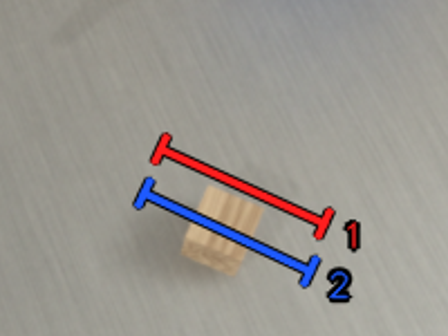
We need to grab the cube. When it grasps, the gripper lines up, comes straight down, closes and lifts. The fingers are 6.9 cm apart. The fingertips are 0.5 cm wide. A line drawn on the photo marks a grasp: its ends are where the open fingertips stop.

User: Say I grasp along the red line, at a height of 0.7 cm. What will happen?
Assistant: The fingers miss it, and close on air.
